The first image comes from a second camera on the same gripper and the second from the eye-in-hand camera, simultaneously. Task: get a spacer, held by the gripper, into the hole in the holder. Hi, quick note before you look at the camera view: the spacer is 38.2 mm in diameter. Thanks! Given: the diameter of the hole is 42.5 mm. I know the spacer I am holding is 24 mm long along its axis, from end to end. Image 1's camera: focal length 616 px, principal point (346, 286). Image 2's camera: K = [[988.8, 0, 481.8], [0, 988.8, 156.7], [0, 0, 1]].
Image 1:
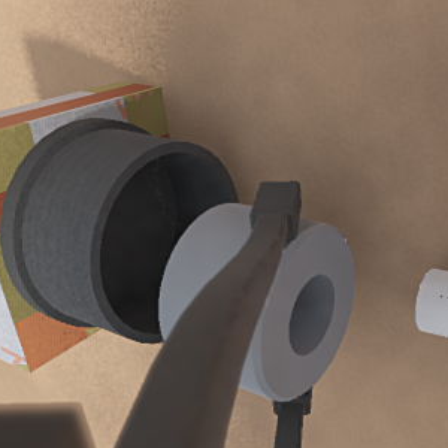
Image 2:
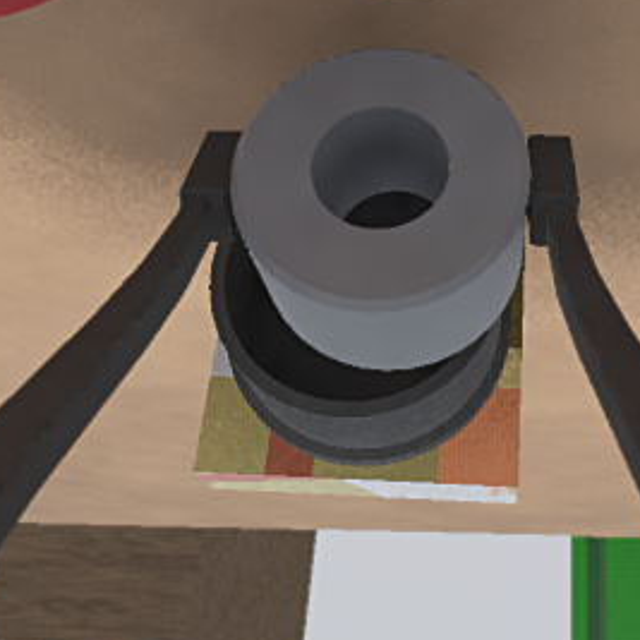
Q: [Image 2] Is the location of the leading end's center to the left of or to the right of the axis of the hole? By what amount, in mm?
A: Right, 6 mm
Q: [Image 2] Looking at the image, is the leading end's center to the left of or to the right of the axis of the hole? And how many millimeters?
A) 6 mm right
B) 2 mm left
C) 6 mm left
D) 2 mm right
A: A
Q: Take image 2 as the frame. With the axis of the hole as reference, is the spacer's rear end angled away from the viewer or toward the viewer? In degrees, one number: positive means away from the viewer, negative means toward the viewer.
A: 0
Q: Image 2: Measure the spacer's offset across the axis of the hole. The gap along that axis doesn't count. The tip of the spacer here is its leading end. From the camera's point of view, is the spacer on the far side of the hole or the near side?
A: The near side
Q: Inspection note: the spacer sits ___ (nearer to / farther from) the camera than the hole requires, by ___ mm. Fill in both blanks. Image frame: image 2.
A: Nearer to, 3 mm
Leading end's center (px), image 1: (221, 286)
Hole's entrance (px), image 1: (175, 245)
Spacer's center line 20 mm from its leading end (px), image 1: (295, 309)
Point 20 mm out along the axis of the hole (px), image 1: (244, 265)
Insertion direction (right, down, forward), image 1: [-0.87, -0.24, 0.44]
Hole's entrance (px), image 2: (357, 270)
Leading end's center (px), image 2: (393, 243)
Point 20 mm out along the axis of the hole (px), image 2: (343, 217)
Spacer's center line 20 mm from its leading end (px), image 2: (383, 182)
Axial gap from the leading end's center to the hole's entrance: 13 mm
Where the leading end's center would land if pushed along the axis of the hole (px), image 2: (399, 277)
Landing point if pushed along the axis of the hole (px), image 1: (177, 273)
